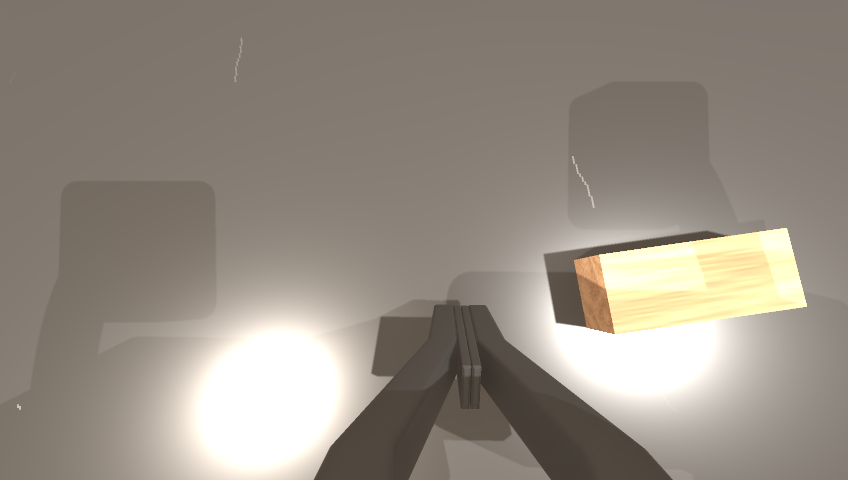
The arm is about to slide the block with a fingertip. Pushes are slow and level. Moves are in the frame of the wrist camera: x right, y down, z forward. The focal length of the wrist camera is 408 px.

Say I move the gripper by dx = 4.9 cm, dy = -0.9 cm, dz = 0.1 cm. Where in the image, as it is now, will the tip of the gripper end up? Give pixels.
(622, 292)

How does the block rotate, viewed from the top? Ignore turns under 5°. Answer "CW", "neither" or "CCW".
neither
